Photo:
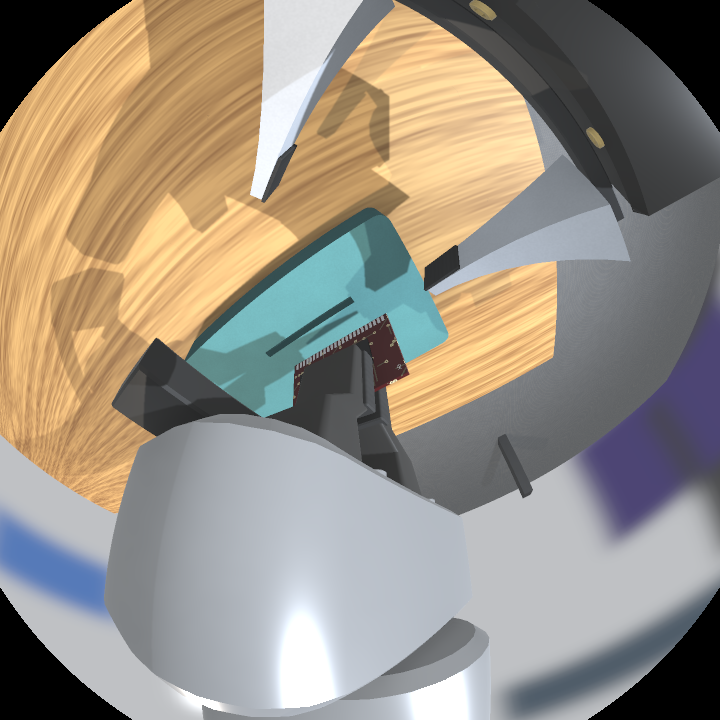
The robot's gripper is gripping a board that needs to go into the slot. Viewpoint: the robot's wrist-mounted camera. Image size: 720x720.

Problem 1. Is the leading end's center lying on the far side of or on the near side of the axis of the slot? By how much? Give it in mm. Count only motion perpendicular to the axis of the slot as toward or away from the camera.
far side, 1.2 mm
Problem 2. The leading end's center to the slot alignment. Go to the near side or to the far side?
near side
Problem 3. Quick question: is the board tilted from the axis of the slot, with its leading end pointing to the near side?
yes
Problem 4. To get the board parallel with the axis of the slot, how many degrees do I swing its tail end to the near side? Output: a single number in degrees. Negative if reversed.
3
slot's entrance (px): (306, 328)
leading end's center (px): (338, 341)
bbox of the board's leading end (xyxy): [295, 313, 386, 367]
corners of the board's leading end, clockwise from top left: (295, 365), (384, 313), (386, 316), (297, 367)
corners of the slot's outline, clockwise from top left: (264, 352), (350, 296), (354, 302), (269, 357)
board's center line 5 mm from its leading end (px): (338, 348)
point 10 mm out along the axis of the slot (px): (306, 341)
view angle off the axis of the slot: 34 degrees
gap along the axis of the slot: 10.3 mm
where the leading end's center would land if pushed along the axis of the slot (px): (336, 328)
